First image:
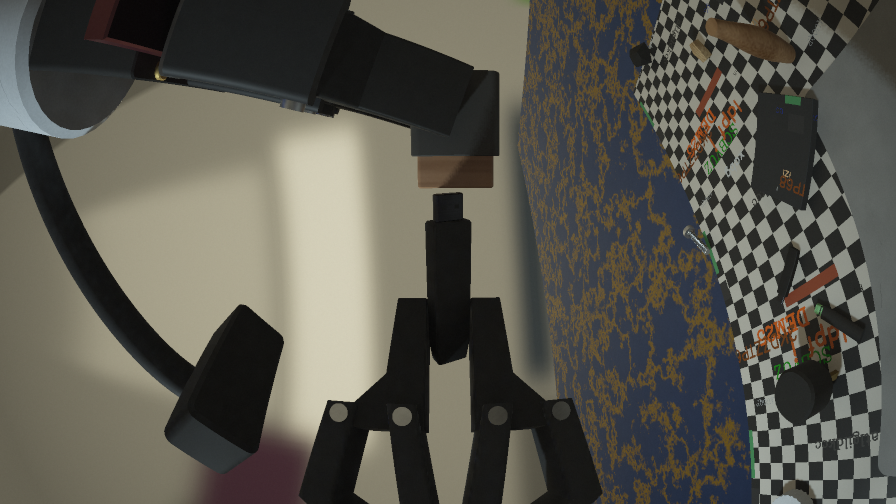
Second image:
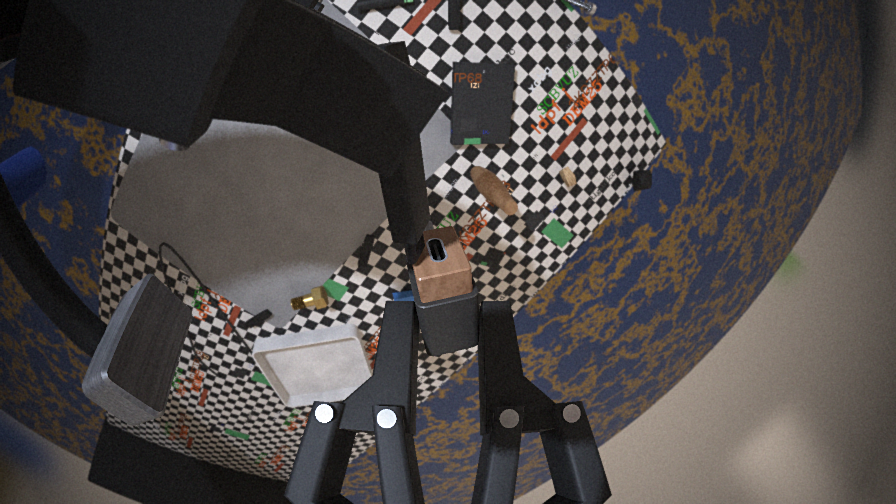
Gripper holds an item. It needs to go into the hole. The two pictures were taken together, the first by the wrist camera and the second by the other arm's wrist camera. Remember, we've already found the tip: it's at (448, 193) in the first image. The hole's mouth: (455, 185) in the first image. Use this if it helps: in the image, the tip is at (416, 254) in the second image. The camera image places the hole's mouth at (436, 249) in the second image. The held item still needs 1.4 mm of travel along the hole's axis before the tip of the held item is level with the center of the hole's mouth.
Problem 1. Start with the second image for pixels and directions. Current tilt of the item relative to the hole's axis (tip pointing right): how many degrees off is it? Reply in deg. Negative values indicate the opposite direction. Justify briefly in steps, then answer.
Tip at (416, 254)
30 mm back along its center line: (396, 135)
If it were straight, that would be at (396, 135)
The difference has a component of 0.0 px left
At about 5.08 px/mm, that's 0.0 / 5.08 = 0.0 mm
Its back end leans asin(0.0 / 30) = 0° that way
Final answer: 0

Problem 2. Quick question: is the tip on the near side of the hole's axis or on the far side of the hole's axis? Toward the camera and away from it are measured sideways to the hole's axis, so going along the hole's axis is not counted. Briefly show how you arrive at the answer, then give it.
The second image: tip at (416, 254), hole at (436, 249)
The first image: tip at (448, 193), hole at (455, 185)
Let g be the gap along the axis, d the offset away from the second image's camera, and s the offset to the right in the second image
s ≈ -5.1 mm
In the second image it looks -0.4 mm out along the axis: 0.79 g + 0.61 d + 0.02 s = -0.4
In the first image it looks -1.8 mm across the axis (right is positive): 0.99 d - 0.11 s = -1.8
Solving: g = 1.5 mm, d = -2.4 mm
Final answer: near side

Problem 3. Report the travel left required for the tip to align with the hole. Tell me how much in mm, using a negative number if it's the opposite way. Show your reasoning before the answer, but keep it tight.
Tip at (416, 254), hole at (436, 249)
Gap along the axis ≈ 1.4 mm
Pushed straight in, it lands at (417, 258)
Its miss has a component of 20.5 px left
Scale that way ≈ 4.04 px/mm
Offset = 20.5 / 4.04 = 5.1 mm
Final answer: -5.1

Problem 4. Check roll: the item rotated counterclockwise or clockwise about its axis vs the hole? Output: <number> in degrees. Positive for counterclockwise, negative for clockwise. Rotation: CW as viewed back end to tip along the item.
-28

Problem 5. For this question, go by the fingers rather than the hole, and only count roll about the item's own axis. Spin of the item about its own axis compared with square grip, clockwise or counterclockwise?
clockwise

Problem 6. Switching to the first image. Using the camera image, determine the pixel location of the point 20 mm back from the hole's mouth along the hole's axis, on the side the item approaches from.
(455, 257)

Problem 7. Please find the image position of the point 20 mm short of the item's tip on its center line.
(448, 268)

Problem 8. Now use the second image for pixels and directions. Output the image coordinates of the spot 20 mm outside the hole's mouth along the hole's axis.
(427, 177)

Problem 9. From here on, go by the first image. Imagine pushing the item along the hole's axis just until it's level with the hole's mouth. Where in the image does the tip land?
(447, 187)
